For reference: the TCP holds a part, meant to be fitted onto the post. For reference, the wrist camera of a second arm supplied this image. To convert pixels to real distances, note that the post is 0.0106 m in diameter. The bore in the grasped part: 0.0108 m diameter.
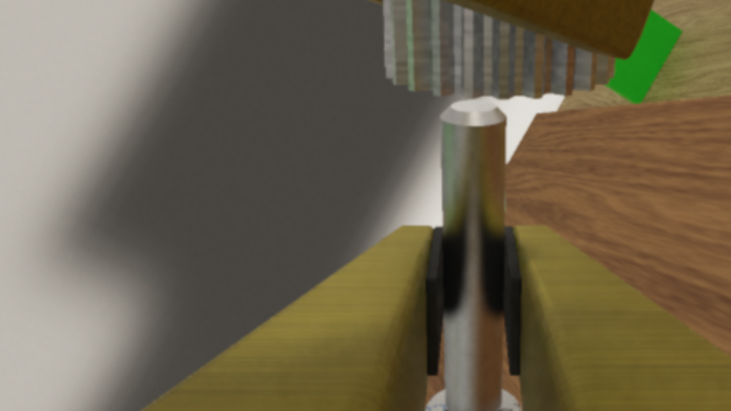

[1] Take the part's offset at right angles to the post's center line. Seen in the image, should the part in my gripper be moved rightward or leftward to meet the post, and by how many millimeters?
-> Leftward, 3.5 mm

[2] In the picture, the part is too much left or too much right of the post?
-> Too much right

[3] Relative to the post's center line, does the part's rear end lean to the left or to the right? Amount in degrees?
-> 0°

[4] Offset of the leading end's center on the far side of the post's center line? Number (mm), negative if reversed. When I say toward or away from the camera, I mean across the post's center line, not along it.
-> -28.3

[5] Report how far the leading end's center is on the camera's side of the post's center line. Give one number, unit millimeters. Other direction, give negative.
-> 28.3
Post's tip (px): x=473, y=106
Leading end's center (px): x=499, y=72
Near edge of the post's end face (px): x=473, y=112
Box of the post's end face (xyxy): [451, 100, 496, 112]
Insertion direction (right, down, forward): [0.00, 0.91, 0.42]
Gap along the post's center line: 11.6 mm
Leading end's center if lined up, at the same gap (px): x=473, y=30
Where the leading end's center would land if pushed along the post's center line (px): x=498, y=163
